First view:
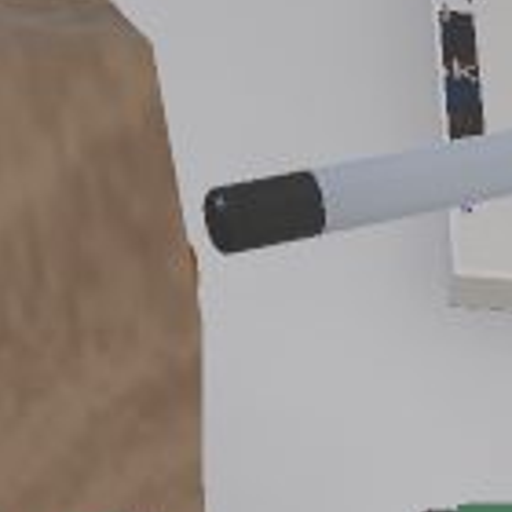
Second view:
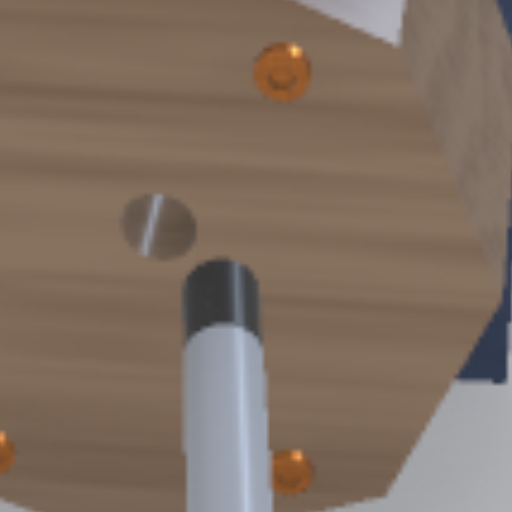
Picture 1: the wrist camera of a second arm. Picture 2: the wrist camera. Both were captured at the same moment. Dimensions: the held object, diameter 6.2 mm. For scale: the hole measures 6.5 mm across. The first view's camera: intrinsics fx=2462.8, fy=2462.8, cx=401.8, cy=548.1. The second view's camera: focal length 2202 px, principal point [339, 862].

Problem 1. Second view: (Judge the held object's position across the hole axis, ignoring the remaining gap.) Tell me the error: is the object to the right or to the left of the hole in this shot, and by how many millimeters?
To the right, 6.1 millimeters
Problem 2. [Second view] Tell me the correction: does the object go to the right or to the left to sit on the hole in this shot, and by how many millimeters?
To the left, 6.1 millimeters
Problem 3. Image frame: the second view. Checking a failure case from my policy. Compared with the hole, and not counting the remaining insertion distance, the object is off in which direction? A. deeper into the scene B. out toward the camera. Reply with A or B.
B
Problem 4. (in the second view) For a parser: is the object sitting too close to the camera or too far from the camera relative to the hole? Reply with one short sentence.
It is too close to the camera.
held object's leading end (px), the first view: [213, 222]
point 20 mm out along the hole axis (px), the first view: [344, 268]
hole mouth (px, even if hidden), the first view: [125, 283]
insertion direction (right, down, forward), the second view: [0.10, -0.77, 0.63]
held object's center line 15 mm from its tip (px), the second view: [225, 398]
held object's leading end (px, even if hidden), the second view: [220, 288]
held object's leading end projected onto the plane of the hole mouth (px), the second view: [235, 222]
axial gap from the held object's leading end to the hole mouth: 9.2 mm
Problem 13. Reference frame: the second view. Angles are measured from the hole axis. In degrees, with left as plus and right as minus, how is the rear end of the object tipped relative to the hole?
-8°
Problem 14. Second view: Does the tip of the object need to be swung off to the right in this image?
Yes.
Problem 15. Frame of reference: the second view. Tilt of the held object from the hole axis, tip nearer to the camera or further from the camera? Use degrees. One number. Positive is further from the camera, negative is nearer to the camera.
5
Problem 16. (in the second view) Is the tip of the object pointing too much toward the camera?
No
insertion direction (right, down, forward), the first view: [-0.96, 0.09, -0.28]
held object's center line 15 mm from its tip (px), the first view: [365, 192]
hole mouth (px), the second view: [158, 227]
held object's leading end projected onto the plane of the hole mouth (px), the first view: [113, 228]
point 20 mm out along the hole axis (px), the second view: [120, 375]
